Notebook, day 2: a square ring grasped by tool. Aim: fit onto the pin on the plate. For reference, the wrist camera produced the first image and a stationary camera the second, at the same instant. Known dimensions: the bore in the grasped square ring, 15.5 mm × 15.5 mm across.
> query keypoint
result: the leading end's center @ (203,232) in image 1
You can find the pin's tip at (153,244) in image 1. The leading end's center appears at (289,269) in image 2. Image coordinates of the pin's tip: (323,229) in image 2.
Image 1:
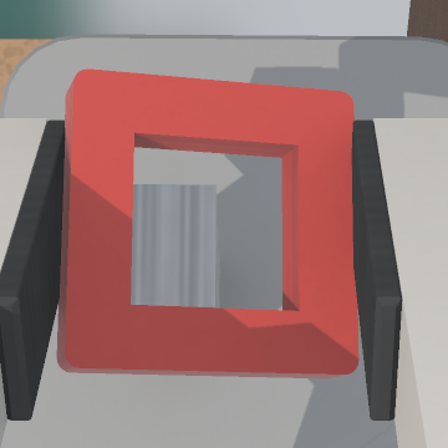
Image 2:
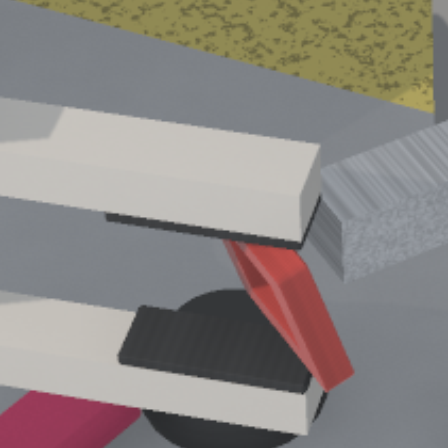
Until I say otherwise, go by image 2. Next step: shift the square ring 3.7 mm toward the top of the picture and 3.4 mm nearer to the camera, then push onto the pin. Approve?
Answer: No. Tilt the square ring's back end 11° toward the top of the picture and 11° nearer to the camera, pivoting on its leading end. Then make that move, and guide it straight on.
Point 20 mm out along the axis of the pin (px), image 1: (140,203)
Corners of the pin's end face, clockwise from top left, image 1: (93,184), (216,184), (215,306), (89,306)
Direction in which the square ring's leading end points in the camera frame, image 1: [-0.29, 0.22, 0.93]
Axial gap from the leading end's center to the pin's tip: 5.9 mm
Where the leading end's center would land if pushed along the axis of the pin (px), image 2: (325,255)
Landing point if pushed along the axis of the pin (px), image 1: (204,243)
